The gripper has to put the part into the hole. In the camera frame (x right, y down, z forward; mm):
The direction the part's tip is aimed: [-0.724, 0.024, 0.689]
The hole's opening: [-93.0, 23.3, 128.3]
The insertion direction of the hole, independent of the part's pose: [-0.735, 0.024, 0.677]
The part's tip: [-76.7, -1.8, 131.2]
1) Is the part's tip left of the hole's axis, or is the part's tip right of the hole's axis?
Right
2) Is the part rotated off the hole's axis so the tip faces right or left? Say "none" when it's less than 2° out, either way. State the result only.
none
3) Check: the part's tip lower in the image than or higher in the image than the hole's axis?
Higher
